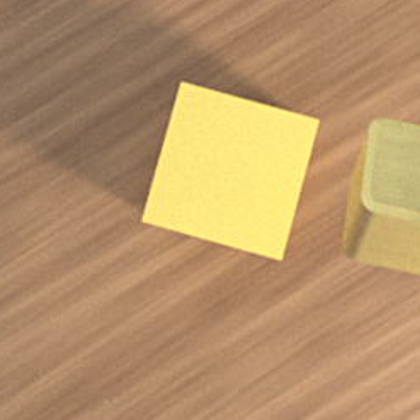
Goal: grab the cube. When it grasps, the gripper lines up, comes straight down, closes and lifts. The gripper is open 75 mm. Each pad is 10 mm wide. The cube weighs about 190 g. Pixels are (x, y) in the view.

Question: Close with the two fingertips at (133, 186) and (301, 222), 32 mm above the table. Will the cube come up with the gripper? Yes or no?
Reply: Yes
